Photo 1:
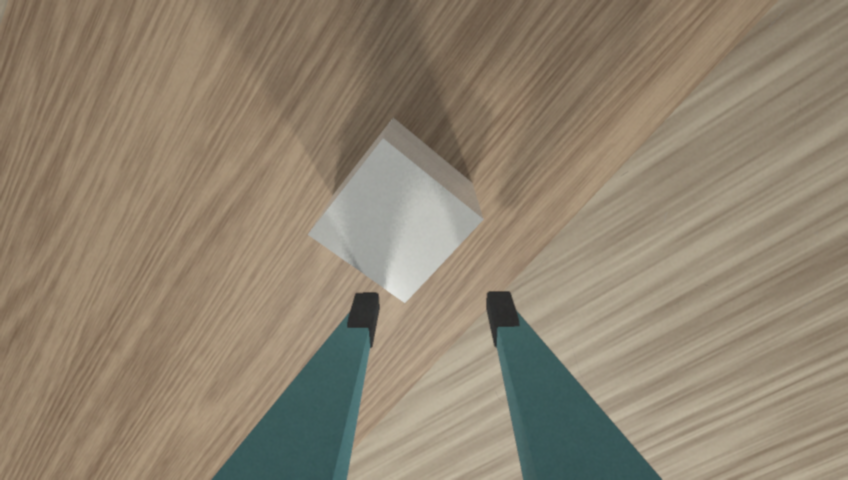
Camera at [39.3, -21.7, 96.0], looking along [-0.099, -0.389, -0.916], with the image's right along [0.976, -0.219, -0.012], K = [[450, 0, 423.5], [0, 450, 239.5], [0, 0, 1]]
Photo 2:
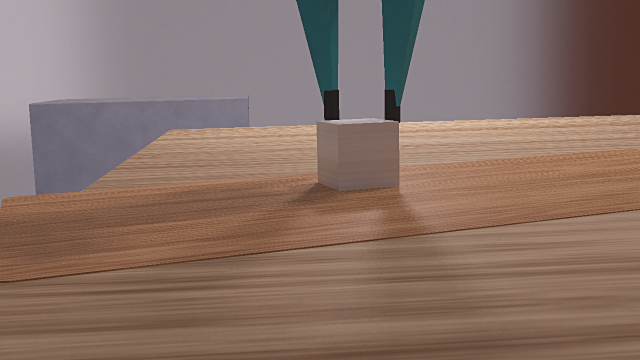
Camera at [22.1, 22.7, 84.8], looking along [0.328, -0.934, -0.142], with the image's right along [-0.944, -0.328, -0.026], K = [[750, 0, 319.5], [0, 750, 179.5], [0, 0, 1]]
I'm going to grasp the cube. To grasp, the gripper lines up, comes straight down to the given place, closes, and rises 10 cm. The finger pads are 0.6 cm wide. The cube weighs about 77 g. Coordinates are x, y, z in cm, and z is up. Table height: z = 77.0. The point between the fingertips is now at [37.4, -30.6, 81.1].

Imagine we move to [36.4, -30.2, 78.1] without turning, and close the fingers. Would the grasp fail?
Yes.

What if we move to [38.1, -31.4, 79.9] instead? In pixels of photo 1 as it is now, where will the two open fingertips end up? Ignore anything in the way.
[401, 299] and [500, 298]

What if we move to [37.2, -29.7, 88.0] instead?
[331, 425] and [504, 424]
